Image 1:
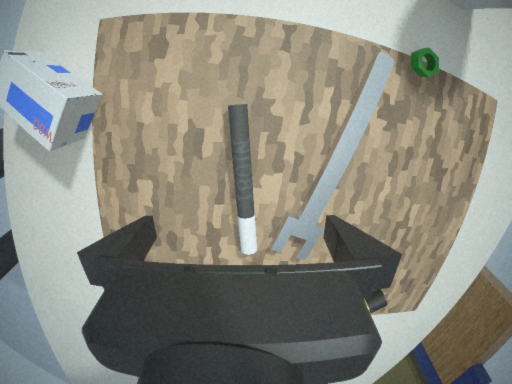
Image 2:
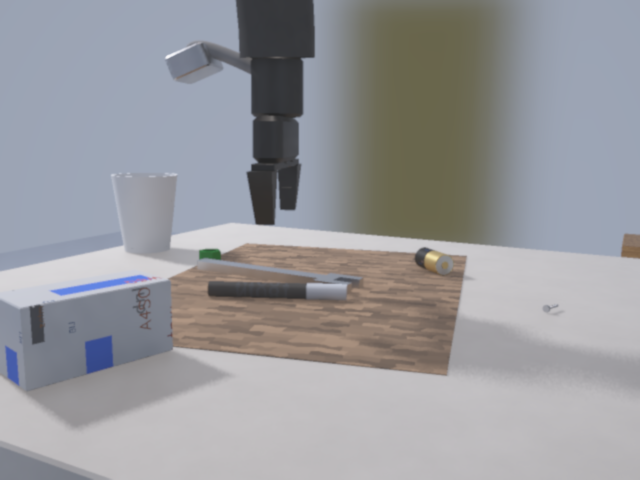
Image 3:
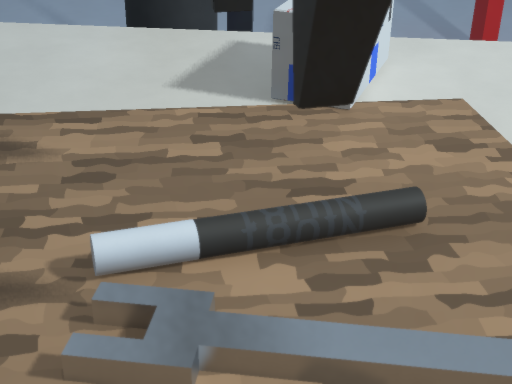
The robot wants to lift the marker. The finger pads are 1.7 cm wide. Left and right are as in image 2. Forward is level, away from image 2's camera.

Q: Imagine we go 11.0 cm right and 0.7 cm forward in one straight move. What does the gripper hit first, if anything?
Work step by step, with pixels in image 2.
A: Path of the gripper's tip: (277, 216) to (387, 216)
Height above the table: 8.3 cm to 8.3 cm
Nothing is in the way.
Answer: Nothing
